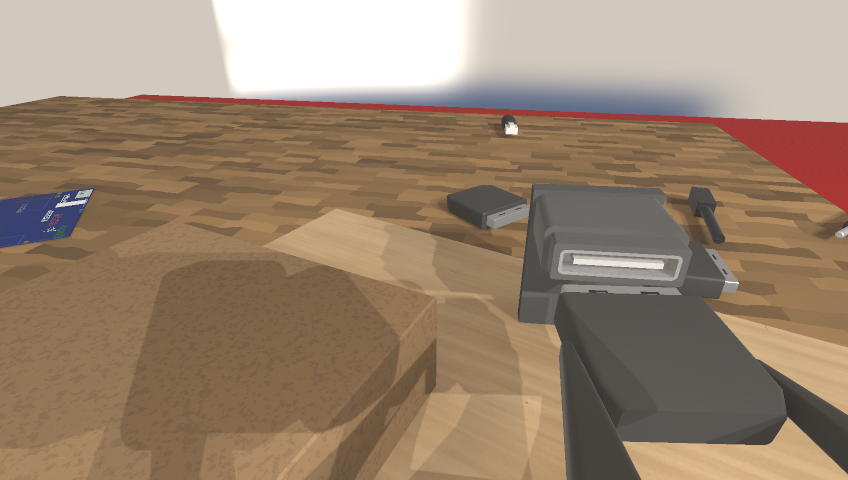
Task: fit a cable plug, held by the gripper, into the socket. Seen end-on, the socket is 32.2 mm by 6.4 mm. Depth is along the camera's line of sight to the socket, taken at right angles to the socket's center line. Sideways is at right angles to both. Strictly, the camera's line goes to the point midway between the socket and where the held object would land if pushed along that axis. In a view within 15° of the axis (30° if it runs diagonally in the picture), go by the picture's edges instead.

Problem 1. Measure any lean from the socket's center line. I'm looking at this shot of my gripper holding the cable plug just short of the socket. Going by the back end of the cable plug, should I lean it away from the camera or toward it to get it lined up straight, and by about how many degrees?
Toward the camera, 6°

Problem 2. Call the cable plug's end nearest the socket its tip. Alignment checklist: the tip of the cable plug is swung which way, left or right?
left

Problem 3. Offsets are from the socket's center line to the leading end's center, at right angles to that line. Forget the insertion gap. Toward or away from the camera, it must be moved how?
Toward the camera

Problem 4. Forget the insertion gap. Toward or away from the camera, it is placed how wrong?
Too far away from the camera

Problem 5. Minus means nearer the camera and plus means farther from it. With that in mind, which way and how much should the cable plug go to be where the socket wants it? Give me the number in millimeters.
-2.6 mm

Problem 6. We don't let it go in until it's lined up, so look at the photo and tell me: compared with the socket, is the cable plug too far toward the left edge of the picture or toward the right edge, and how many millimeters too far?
Toward the left edge, 3.8 mm

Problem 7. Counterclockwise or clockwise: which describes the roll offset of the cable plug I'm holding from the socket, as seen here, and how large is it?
Clockwise, 2°.
